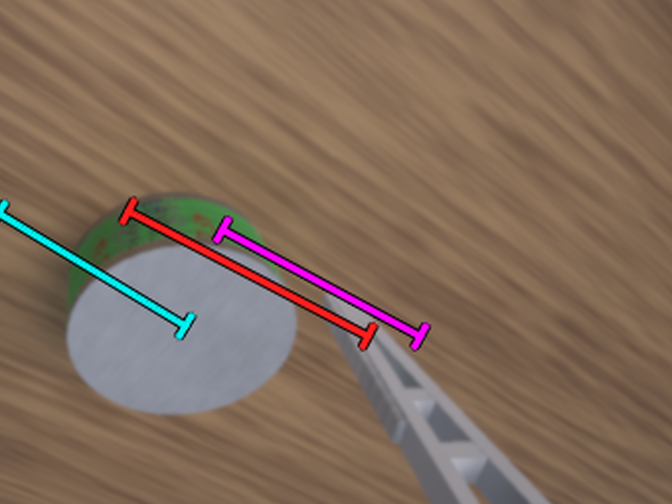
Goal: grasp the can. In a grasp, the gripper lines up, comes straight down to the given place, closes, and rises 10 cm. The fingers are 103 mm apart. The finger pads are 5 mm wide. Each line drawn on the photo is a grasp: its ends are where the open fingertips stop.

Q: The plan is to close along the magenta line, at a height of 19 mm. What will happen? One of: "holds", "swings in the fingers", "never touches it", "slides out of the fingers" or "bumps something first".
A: bumps something first
